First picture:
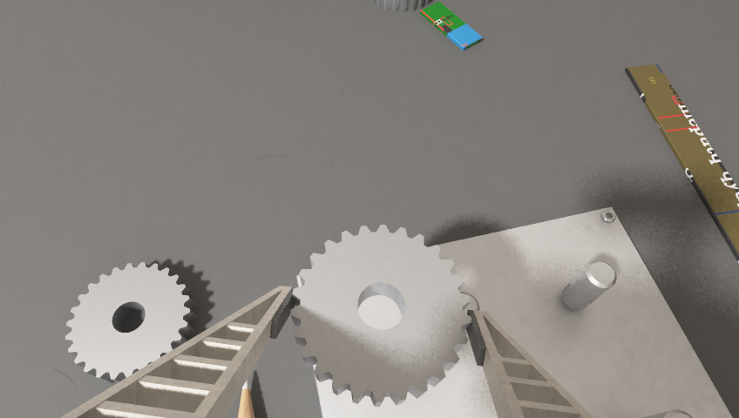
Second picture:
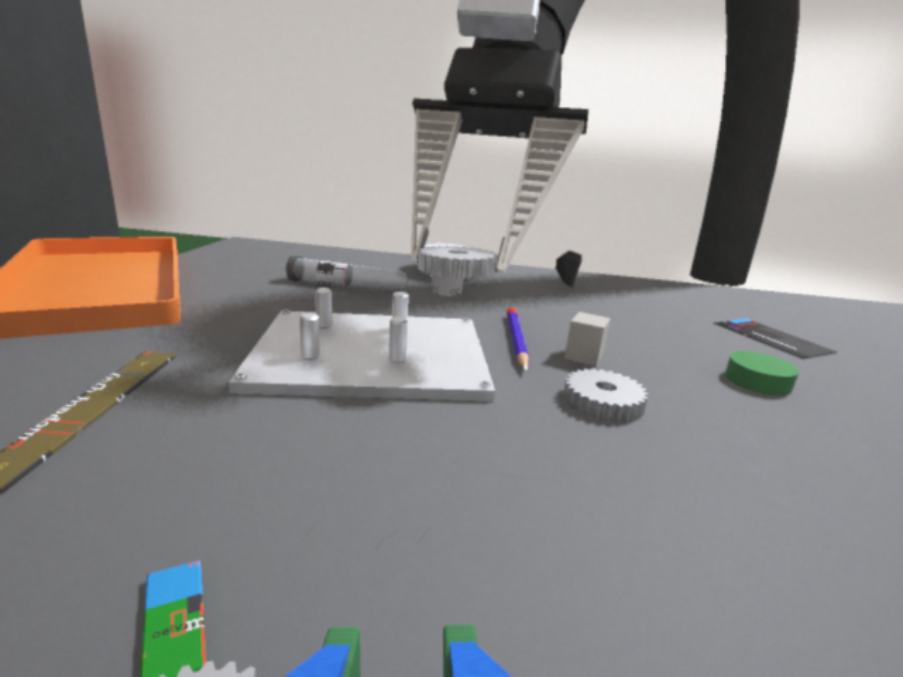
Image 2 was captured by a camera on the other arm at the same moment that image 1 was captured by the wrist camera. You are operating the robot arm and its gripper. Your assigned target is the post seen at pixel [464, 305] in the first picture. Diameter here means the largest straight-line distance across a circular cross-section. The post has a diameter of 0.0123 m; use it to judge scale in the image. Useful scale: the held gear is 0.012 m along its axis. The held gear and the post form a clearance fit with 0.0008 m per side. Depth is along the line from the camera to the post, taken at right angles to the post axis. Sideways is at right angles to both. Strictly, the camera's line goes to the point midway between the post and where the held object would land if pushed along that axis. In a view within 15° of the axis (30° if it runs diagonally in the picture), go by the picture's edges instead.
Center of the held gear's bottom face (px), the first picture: (379, 316)
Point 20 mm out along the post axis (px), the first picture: (475, 286)
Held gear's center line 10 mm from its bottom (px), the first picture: (381, 307)
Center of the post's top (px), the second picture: (398, 319)
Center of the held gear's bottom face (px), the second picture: (457, 270)
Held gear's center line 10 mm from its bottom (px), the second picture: (458, 255)
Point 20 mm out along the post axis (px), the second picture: (400, 290)
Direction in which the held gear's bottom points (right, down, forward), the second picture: [-0.06, 0.94, 0.33]
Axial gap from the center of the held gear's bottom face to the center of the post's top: 34.0 mm
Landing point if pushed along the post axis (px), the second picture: (453, 318)
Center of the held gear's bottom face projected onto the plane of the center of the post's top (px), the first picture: (375, 345)
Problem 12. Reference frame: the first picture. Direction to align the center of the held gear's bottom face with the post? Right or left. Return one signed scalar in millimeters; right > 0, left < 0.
+25.9
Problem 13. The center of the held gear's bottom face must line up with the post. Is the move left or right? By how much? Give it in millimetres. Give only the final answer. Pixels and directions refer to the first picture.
25.9 mm right
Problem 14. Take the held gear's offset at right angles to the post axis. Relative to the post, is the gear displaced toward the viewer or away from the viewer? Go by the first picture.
Toward the viewer
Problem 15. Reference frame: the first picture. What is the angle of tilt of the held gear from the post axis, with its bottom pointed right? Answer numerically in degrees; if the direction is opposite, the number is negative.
-2.1
